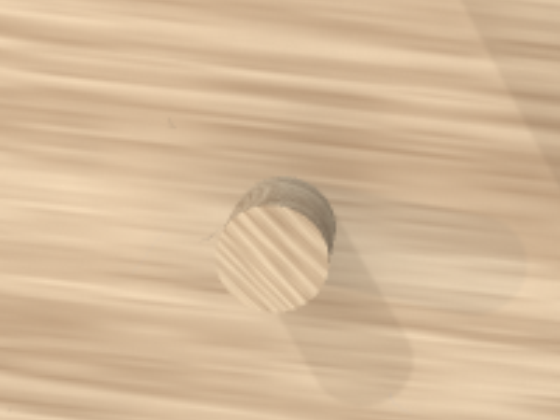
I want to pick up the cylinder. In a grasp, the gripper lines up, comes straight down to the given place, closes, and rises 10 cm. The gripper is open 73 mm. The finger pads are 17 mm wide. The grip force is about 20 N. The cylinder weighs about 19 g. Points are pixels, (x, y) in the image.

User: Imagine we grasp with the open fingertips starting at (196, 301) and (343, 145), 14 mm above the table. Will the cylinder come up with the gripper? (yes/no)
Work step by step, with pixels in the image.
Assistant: Way in: clear.
The fingers overlap it by 19 mm from their tips.
Width at the pads: 34 mm
Once gripped, the pads press on it head-on.
Weight: about 19 g
Center of mass: (278, 242), 6 mm horizontally from the middle of where it's gripped
The pads can hold that.
Answer: yes
